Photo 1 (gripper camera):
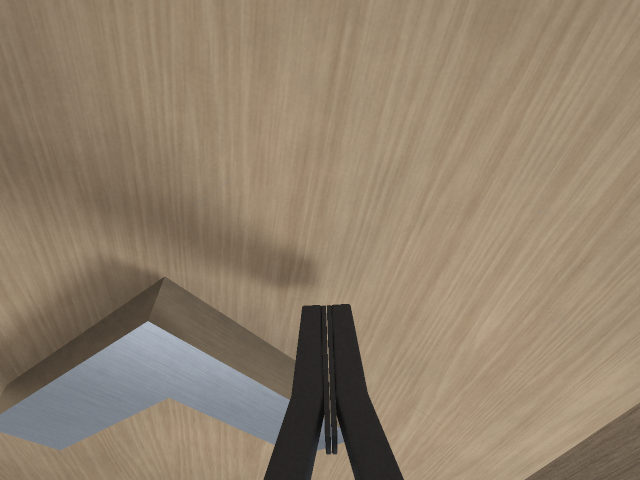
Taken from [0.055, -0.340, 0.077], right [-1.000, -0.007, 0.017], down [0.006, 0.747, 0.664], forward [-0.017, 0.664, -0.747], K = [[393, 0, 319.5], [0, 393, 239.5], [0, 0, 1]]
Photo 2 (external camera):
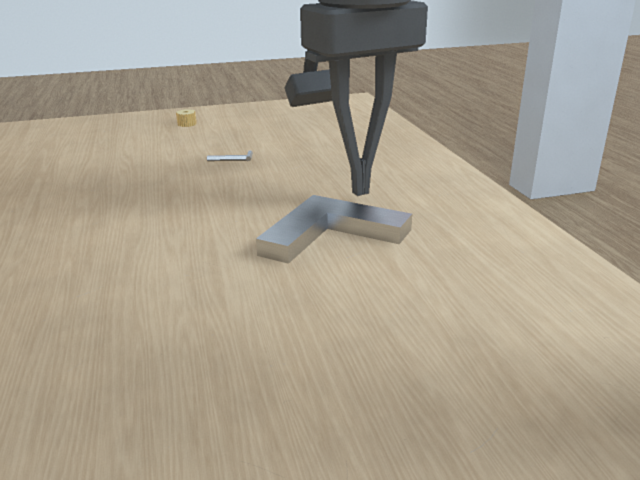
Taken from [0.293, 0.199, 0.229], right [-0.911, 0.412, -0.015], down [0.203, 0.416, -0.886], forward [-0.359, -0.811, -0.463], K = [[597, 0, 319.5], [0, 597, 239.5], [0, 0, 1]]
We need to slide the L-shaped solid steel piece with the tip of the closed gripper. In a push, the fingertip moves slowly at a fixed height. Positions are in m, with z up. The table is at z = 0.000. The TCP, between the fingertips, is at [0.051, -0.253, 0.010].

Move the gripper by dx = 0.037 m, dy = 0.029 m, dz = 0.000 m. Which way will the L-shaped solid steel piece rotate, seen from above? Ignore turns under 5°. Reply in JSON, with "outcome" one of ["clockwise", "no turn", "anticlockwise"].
{"outcome": "no turn"}

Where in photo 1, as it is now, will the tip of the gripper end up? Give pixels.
[208, 373]

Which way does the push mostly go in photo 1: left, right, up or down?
left

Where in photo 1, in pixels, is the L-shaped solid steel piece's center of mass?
[176, 386]
